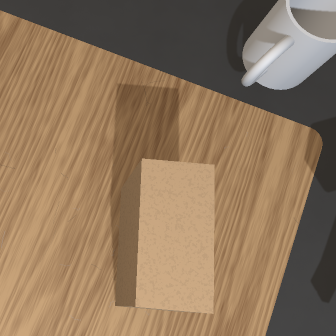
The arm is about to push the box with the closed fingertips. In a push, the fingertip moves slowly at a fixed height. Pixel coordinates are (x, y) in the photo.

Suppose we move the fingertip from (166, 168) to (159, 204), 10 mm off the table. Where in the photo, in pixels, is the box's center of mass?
(160, 241)

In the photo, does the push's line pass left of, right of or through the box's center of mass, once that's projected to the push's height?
Through it

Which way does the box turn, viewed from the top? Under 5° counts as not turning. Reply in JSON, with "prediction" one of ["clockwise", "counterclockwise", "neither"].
{"prediction": "neither"}
